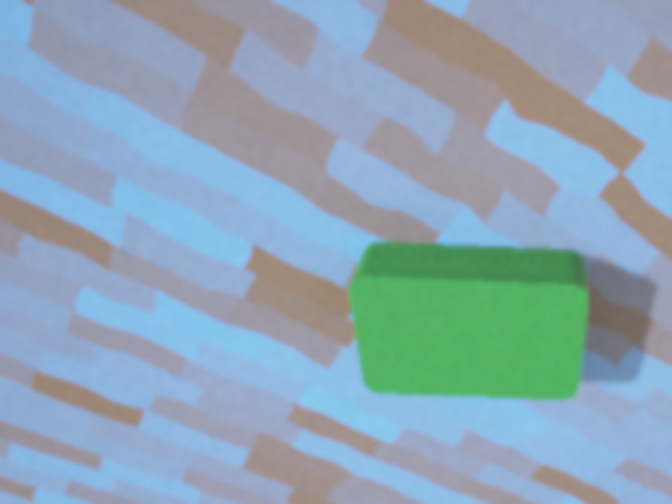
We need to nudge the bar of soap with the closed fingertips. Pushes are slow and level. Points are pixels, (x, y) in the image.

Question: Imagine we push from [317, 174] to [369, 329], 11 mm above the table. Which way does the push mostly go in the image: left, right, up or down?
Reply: down

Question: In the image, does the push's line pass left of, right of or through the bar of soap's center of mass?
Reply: Left of it

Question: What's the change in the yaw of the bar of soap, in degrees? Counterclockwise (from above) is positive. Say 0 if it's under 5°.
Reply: 32
